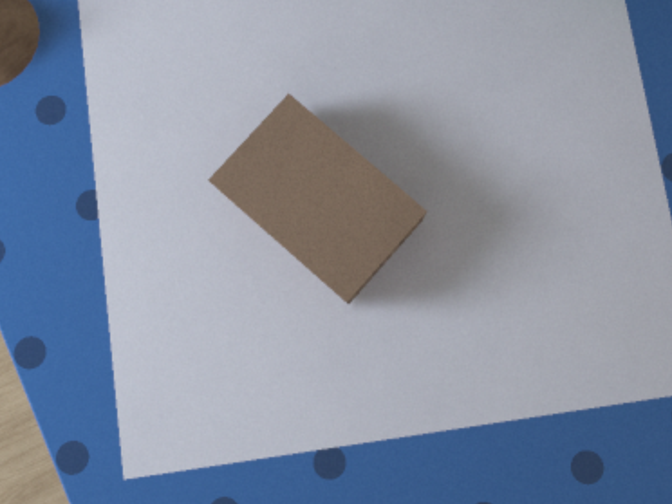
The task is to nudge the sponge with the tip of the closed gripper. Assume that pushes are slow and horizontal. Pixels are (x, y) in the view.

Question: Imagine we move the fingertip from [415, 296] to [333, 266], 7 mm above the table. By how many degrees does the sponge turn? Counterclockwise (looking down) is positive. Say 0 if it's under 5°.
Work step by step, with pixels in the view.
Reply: In the view, it goes mostly left.
The center of mass is at [319, 201].
The push's line passes below the center of mass.
Pushing left, below the center of mass, turns it clockwise.
Answer: -12
